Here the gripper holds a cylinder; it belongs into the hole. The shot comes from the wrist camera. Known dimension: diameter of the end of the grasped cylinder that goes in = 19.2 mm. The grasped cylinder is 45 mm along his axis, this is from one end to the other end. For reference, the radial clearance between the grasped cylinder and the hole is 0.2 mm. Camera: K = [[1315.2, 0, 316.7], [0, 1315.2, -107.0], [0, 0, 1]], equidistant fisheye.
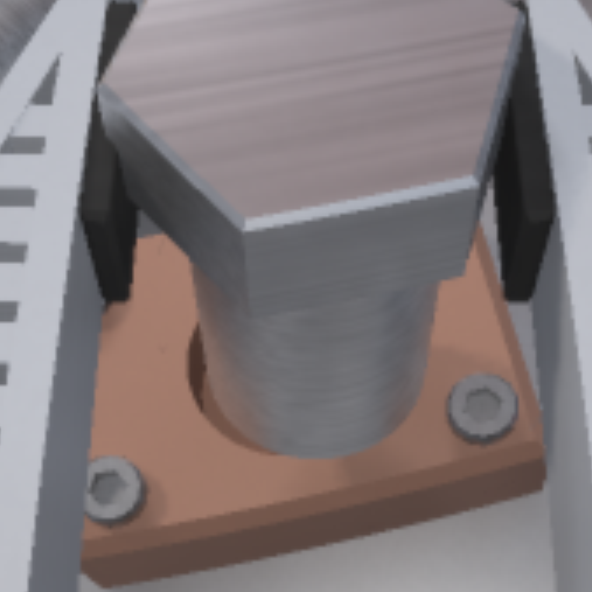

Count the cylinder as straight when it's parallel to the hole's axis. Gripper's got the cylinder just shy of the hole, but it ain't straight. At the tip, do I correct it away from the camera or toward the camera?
Away
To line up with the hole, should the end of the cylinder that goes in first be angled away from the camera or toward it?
away
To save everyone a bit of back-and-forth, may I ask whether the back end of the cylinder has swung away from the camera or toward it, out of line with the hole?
Away
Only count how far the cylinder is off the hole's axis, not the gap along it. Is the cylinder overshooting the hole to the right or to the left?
right
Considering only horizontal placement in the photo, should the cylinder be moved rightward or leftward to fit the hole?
It should be moved leftward.
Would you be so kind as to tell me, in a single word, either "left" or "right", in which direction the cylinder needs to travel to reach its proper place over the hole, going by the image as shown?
left
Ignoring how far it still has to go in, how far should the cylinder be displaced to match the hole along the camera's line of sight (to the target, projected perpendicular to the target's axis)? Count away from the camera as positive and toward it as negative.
+4.4 mm
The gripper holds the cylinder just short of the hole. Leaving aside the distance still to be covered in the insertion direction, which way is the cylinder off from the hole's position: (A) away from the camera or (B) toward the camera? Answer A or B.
B
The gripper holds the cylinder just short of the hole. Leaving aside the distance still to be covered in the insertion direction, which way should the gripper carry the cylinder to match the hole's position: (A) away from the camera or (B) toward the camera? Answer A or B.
A
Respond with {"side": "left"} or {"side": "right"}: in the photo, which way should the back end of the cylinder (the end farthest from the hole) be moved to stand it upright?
{"side": "left"}
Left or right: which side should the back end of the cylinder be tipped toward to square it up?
Left
